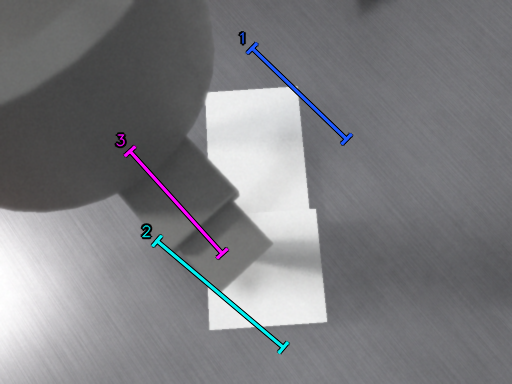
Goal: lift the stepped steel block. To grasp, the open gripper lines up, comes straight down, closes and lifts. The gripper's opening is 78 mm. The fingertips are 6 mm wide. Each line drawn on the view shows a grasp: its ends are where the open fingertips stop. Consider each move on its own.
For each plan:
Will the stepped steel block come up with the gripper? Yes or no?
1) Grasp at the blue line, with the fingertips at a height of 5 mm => No
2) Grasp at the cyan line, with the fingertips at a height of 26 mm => No
